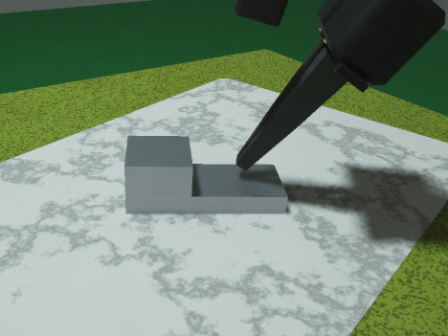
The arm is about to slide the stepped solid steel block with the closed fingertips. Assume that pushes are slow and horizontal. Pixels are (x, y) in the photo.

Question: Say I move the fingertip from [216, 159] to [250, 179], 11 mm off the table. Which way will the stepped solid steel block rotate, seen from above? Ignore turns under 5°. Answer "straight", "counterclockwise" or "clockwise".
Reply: clockwise

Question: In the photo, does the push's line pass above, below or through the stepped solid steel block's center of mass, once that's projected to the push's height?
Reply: Above it
